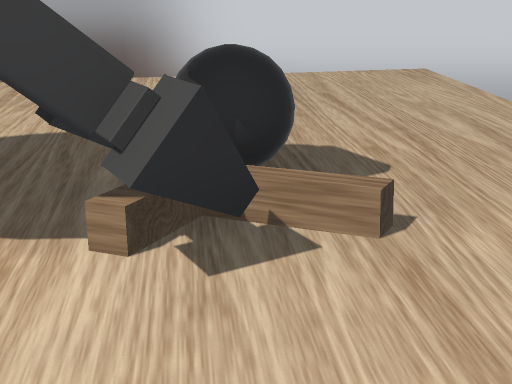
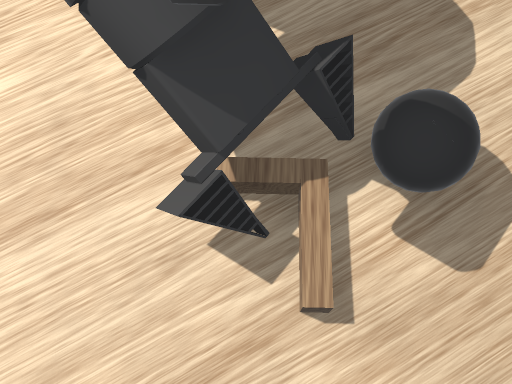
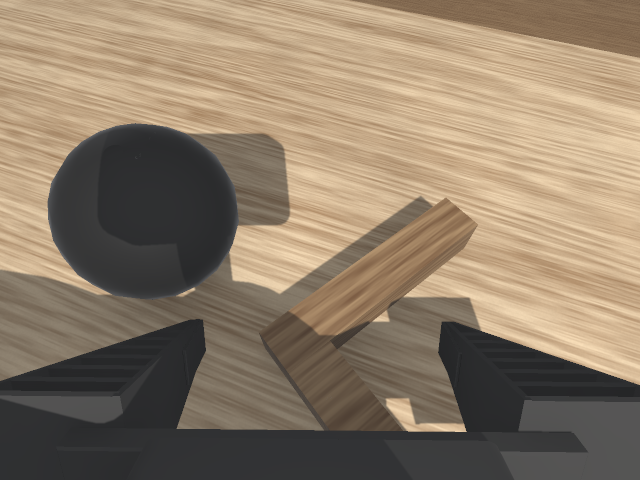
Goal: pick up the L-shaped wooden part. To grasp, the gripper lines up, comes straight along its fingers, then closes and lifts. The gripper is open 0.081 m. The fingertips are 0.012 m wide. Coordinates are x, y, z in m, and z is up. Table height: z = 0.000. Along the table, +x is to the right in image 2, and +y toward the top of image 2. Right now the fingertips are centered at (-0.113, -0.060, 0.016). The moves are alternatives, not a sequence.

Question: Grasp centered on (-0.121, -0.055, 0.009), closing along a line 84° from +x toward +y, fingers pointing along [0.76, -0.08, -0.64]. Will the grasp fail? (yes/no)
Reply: no

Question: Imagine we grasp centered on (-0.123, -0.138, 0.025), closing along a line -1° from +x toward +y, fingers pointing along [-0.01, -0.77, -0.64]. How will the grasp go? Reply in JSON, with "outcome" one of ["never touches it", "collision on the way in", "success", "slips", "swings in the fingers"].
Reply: {"outcome": "never touches it"}

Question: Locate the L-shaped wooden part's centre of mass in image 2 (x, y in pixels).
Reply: (293, 211)
